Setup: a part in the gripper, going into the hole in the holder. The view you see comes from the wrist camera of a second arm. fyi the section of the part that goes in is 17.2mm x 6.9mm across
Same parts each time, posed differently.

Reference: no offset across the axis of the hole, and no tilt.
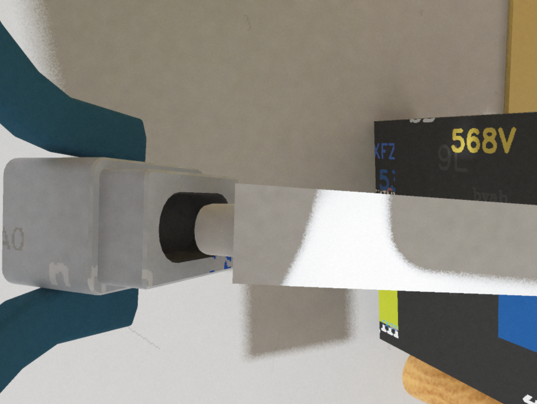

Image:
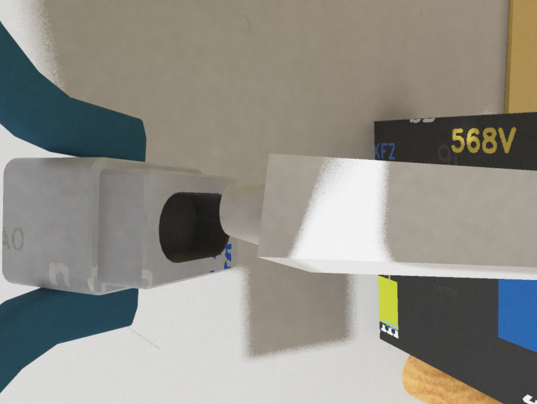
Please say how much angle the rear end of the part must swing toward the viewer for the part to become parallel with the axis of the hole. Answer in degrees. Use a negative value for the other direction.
0
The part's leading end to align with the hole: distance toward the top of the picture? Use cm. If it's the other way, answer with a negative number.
-0.2
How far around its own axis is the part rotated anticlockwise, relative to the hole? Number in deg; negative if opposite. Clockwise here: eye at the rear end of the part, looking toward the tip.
-12
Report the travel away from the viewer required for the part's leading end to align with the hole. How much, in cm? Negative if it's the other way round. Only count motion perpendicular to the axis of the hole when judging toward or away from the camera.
0.2
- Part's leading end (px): (247, 217)
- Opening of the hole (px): (199, 226)
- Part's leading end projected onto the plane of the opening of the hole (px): (194, 214)

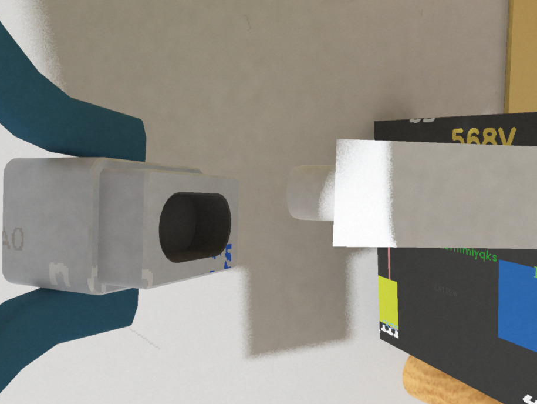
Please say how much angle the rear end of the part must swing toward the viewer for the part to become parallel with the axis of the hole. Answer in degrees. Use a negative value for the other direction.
0
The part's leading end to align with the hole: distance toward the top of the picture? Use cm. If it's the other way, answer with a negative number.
-0.5
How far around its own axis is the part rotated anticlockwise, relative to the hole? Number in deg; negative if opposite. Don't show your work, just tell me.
0
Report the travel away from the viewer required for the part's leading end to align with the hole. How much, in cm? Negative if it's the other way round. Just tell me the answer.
-0.1
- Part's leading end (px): (309, 193)
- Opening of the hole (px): (199, 226)
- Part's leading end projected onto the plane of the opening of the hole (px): (204, 190)

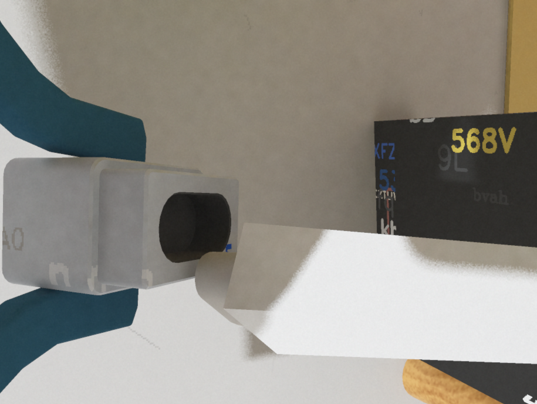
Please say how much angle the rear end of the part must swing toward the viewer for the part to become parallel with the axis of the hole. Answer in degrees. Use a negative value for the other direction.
-1
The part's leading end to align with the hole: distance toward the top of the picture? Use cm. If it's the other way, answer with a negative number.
0.9
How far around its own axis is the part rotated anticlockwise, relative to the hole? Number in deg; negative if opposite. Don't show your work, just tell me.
-31
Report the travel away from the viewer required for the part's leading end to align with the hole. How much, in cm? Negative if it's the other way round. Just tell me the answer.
-0.4
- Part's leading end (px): (221, 289)
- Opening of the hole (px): (199, 226)
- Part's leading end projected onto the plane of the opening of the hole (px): (206, 288)

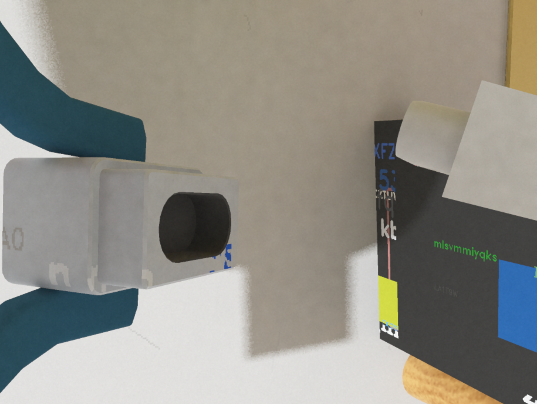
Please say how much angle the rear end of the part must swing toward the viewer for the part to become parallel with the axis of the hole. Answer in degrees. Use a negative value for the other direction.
1
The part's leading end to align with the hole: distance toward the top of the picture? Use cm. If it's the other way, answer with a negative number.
-1.3
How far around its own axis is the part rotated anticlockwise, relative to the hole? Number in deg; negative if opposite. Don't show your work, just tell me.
0
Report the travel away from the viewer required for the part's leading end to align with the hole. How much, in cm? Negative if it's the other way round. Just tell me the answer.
-0.1
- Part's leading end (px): (411, 133)
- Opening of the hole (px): (199, 226)
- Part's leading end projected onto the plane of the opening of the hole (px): (203, 138)

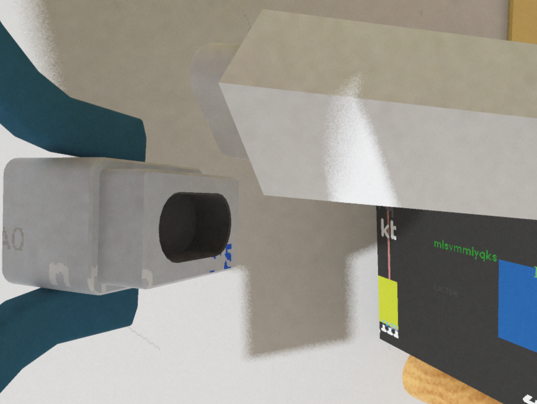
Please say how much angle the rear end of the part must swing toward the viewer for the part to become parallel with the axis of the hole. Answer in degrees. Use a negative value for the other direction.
-1
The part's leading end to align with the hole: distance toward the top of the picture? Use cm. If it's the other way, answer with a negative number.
-1.7
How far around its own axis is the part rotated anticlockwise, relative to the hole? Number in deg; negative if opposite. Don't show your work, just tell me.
-36
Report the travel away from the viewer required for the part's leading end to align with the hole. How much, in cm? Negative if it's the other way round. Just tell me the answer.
0.6
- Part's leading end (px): (217, 103)
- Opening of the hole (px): (199, 226)
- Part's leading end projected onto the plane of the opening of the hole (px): (174, 106)

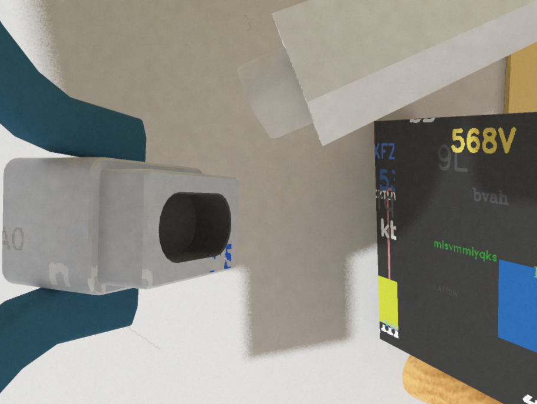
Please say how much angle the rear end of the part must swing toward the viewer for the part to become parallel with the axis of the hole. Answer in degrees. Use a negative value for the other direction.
18
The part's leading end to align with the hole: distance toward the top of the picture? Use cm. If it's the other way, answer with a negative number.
-1.7
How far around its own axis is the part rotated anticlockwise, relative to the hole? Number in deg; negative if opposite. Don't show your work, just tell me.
-7
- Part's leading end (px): (255, 106)
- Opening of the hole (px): (199, 226)
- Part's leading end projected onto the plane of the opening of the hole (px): (200, 109)

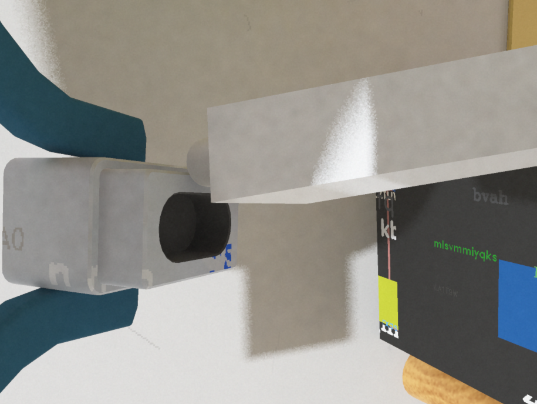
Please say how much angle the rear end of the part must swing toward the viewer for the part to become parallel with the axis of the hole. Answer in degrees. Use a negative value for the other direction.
-19
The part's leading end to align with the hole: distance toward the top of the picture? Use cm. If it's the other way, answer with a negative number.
-0.9
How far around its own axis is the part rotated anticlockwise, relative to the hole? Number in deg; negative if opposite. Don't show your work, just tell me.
-1
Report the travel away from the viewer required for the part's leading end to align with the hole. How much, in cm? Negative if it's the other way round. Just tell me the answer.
-0.4
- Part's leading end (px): (229, 165)
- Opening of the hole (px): (199, 226)
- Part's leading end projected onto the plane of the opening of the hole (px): (212, 165)
